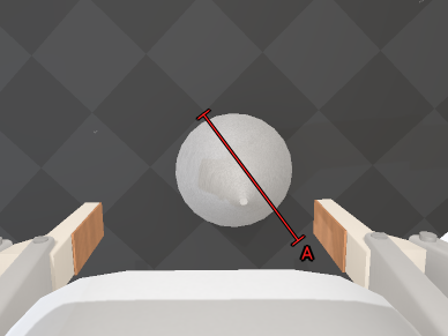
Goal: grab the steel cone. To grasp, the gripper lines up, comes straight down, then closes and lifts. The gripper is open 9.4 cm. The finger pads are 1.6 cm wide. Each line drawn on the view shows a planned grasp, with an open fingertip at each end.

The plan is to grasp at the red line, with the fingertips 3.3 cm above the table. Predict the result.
It slips out of the fingers as they lift.
